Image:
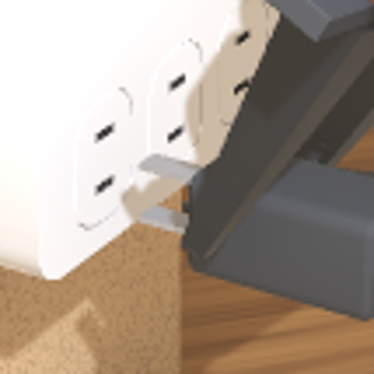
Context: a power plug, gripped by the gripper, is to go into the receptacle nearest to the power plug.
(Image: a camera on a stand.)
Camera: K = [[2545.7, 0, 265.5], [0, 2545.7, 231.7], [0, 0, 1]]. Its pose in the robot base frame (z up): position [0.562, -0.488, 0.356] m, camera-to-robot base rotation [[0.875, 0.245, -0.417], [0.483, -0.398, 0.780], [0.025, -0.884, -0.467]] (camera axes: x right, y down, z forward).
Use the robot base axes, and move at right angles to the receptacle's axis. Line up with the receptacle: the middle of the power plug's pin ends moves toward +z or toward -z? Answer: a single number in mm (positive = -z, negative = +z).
-4
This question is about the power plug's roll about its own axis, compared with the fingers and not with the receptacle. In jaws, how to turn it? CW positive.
+10°
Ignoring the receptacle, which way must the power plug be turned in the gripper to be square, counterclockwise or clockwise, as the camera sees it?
It must be turned clockwise in the gripper.
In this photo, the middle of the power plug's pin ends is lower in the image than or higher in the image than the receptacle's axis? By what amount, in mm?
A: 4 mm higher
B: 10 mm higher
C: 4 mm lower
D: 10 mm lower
C
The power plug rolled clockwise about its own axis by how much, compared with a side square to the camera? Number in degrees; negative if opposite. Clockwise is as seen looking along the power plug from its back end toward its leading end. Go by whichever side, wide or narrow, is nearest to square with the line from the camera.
-30
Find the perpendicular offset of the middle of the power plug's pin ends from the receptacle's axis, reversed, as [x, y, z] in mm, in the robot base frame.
[0.0, 0.0, 4.1]
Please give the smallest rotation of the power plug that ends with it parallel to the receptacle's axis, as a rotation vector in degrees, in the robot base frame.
[0, 0, 0]
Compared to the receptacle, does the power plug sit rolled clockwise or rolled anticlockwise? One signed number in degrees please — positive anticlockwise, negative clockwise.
0
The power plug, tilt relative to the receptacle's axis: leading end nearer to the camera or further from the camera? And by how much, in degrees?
0 deg
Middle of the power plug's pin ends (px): (144, 187)
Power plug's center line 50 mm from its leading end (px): (348, 243)
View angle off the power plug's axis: 62 deg
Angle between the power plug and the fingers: 63 deg
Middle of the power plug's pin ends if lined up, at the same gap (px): (144, 170)
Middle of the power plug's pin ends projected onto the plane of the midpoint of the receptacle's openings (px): (104, 175)
